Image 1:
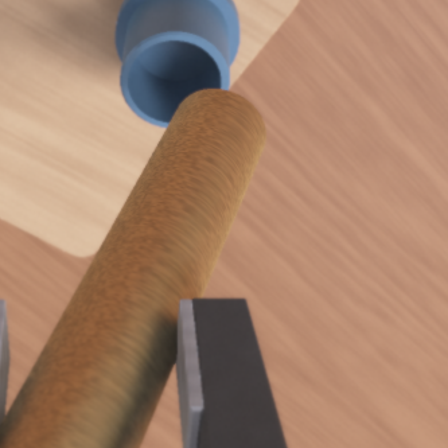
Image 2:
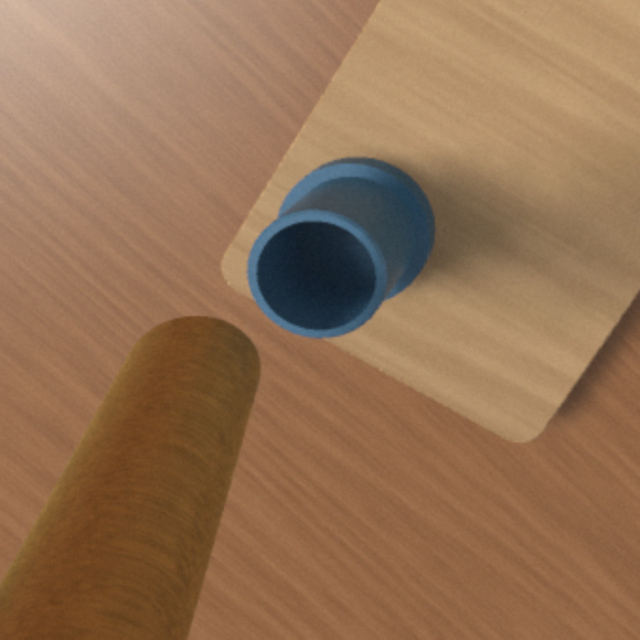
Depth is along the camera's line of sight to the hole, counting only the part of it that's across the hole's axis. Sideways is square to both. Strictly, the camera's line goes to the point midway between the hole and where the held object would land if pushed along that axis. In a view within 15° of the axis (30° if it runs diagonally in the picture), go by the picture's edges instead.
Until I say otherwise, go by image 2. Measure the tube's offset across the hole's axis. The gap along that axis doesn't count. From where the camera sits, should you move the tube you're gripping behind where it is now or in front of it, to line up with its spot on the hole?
In front
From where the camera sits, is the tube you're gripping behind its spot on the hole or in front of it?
Behind
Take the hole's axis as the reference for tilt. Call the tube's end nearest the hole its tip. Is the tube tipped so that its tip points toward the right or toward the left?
Its tip points toward the left.
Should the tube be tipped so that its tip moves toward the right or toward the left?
Its tip should move toward the right.
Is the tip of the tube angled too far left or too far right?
Too far left
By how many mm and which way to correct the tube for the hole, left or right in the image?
2.8 mm right
